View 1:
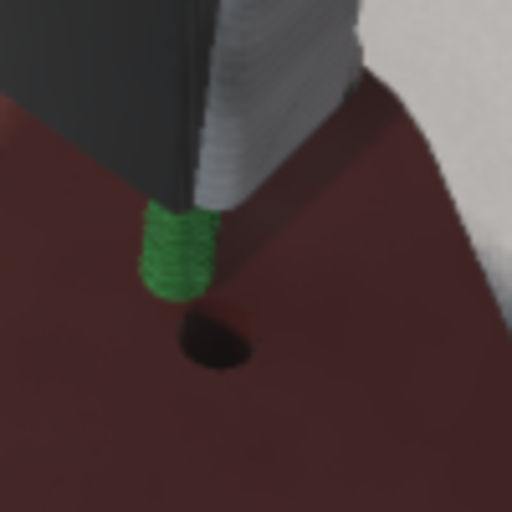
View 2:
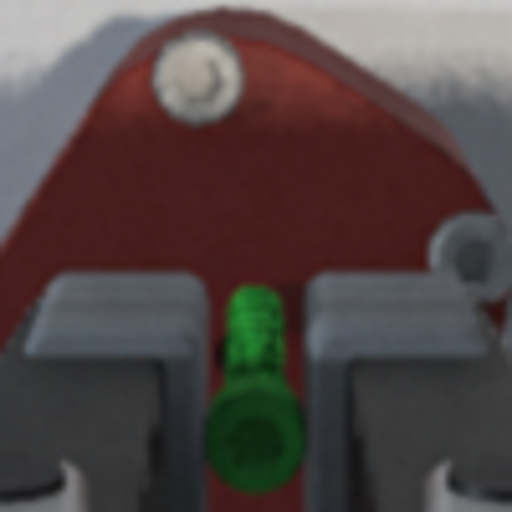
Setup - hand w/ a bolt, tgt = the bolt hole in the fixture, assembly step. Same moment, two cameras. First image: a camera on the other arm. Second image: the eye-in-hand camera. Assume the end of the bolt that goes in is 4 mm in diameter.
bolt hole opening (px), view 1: [218, 334]
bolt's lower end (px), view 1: [176, 272]
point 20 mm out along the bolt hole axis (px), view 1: [252, 107]
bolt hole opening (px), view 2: [245, 356]
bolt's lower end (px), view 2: [255, 311]
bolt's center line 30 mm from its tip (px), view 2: [255, 426]
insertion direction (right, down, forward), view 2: [0.00, 0.00, 1.00]
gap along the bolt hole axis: 1 mm
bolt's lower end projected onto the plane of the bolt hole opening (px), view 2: [255, 307]
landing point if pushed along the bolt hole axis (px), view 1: [174, 286]
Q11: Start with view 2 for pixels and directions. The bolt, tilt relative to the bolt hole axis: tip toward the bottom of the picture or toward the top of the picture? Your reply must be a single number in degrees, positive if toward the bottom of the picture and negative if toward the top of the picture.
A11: 0
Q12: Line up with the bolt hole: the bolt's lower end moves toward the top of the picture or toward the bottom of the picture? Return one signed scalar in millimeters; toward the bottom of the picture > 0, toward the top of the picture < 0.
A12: 4
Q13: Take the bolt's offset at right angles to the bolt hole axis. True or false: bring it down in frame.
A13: True
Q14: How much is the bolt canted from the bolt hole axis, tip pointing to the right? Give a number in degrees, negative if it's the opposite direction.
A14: 0
